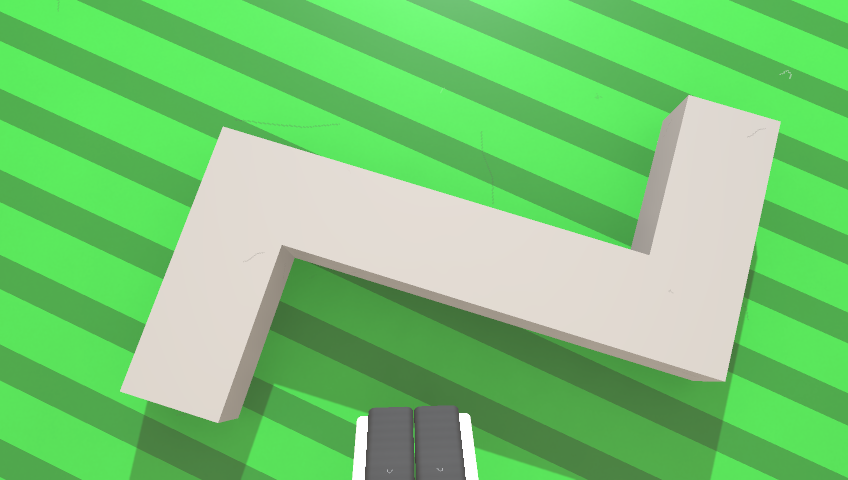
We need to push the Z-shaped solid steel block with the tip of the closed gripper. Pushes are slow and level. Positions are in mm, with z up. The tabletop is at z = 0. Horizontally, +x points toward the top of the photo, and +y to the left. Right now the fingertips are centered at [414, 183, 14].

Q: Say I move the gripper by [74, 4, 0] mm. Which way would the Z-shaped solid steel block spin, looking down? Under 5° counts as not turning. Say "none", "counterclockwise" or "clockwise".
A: clockwise
